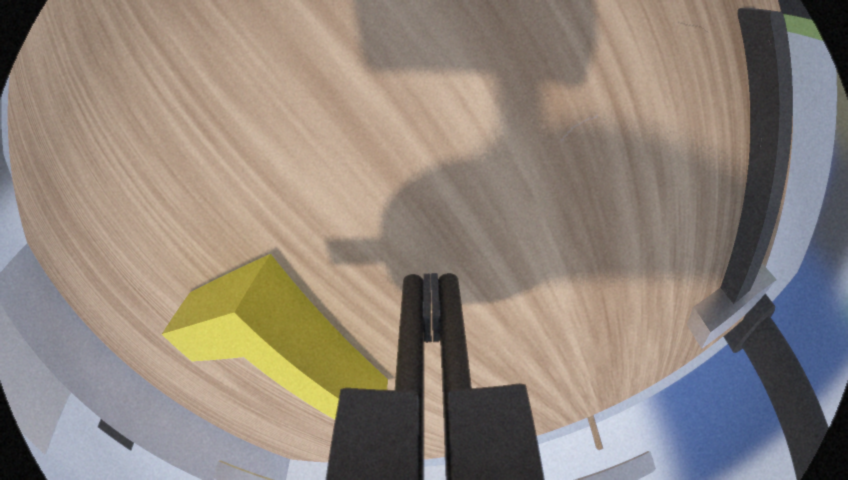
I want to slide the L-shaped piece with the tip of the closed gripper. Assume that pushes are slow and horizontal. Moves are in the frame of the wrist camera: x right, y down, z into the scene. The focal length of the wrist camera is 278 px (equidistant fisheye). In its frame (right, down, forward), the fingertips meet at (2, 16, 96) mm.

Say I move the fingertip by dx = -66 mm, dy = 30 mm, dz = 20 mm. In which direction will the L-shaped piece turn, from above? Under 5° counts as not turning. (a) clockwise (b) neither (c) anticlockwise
b

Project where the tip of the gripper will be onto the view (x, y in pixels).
(290, 336)

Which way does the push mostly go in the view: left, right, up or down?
left

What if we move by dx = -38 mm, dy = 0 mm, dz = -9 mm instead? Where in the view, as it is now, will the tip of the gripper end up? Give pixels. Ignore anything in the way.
(317, 289)

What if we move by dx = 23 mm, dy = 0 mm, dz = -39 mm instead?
(538, 312)

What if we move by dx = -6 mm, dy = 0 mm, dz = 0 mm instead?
(412, 286)

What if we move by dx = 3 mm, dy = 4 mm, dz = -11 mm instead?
(441, 306)

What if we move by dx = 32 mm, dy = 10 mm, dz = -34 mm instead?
(556, 344)
